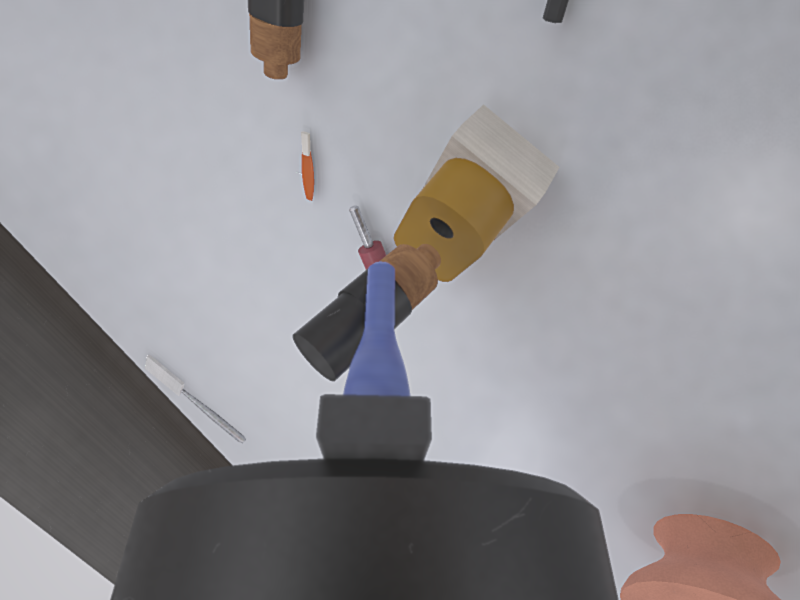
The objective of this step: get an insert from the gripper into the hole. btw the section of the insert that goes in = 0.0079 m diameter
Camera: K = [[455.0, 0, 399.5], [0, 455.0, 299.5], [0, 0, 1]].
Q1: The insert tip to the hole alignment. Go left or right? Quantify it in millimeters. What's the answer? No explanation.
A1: Left, 2.4 mm
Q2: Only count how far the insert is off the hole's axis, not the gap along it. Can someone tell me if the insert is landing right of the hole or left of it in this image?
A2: It's landing right of it.
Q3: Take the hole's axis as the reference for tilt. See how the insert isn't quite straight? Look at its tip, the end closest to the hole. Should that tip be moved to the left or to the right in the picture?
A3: Left
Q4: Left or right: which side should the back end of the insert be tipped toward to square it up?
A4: Right
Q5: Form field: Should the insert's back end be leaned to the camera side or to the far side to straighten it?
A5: The back end should be leaned 8.9° to the far side.
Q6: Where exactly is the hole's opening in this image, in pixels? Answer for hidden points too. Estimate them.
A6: [441, 228]
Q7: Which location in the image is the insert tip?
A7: [430, 254]
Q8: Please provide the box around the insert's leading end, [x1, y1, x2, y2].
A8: [420, 243, 441, 266]
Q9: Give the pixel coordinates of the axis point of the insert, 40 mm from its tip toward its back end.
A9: [326, 346]
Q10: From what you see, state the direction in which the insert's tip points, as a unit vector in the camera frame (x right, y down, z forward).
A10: [0.67, -0.60, 0.43]
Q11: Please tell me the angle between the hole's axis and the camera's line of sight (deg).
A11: 62.7 degrees
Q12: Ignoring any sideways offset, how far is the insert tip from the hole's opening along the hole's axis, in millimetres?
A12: 8.9 mm
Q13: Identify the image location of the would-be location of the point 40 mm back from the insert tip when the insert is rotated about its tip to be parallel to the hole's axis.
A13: [341, 366]
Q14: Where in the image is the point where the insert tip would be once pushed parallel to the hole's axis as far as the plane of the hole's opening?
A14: [448, 232]
